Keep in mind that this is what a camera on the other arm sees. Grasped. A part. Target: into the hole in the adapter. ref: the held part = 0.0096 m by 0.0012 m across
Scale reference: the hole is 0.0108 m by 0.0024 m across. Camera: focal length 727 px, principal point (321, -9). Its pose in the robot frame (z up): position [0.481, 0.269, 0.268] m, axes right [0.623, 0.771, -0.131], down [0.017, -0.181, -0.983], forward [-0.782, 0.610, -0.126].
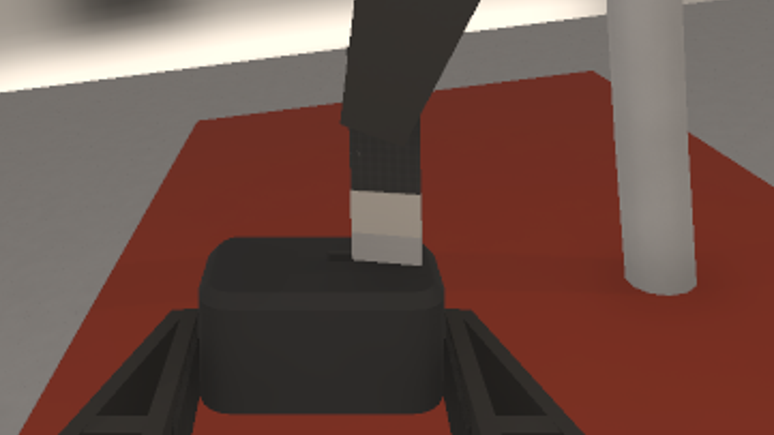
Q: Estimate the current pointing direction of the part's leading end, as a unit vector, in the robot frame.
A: [-0.06, -0.08, -1.00]
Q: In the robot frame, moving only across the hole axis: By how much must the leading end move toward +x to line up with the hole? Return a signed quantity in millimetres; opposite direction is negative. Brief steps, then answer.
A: Move to the right ≈ -2.7 mm, along [0.68, 0.72, -0.13]
Move further from the camera ≈ 1.6 mm, along [-0.72, 0.69, 0.00]
x: -2.7 × 0.68 + 1.6 × -0.72 = -3.0 mm
Final answer: -3.0
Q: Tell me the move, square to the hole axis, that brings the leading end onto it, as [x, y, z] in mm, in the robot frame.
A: [-3.1, -0.8, 0.4]
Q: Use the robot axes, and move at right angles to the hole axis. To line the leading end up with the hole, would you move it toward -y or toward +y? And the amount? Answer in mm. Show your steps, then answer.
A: Move to the right ≈ -2.7 mm, along [0.68, 0.72, -0.13]
Move further from the camera ≈ 1.6 mm, along [-0.72, 0.69, 0.00]
y: -2.7 × 0.72 + 1.6 × 0.69 = -0.8 mm
Final answer: 0.8 mm -y
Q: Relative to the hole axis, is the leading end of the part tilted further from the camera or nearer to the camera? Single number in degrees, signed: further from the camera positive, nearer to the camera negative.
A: -1
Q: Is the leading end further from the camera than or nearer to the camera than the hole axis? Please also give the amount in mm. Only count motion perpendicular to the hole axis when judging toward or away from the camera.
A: 1.6 mm nearer
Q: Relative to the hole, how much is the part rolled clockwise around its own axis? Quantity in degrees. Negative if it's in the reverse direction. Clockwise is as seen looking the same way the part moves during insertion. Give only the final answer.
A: 14
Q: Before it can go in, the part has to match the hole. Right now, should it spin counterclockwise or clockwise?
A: counterclockwise
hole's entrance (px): (367, 256)
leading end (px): (387, 260)
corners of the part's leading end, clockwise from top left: (353, 255), (422, 261), (421, 265), (352, 259)
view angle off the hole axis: 62 deg
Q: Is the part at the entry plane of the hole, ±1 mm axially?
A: yes
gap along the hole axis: 0.3 mm
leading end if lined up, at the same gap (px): (367, 254)
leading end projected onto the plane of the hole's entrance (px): (387, 262)
